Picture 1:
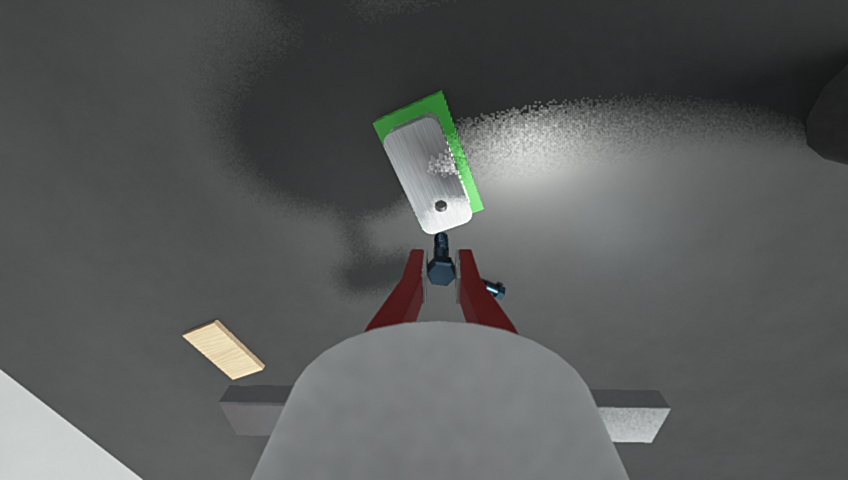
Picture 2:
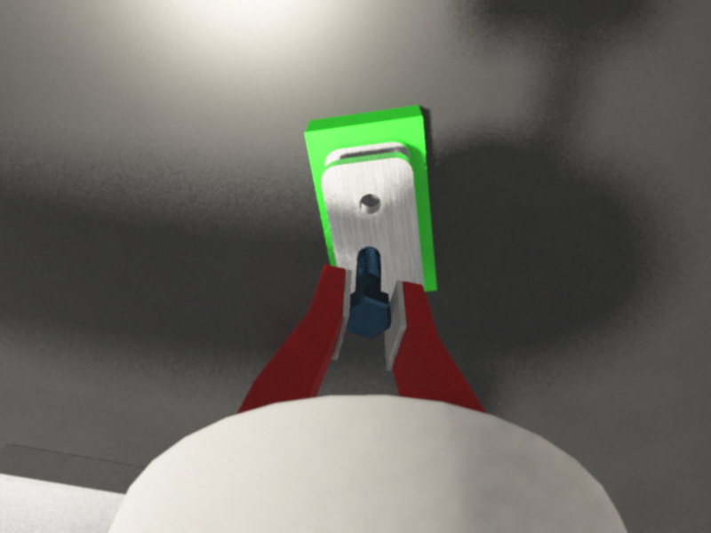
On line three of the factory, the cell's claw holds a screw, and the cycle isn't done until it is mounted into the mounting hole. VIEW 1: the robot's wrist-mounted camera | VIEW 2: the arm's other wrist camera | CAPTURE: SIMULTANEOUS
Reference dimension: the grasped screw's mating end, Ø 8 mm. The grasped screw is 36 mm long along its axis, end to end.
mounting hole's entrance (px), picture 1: (440, 206)
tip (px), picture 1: (441, 237)
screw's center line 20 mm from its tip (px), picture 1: (441, 256)
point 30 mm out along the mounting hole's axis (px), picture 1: (440, 226)
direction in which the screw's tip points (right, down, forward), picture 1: [0.02, -0.50, 0.87]
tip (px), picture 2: (369, 256)
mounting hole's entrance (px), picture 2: (370, 203)
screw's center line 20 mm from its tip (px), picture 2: (368, 288)
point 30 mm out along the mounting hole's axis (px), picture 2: (370, 237)
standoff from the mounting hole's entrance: 44.1 mm
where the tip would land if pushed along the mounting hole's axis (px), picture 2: (369, 203)
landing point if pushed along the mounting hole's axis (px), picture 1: (441, 206)
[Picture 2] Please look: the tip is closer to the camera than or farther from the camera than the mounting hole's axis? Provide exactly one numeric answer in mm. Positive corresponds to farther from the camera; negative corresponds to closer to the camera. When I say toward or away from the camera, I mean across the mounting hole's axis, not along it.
-0.1
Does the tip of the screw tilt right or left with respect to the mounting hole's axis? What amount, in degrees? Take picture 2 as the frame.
0°
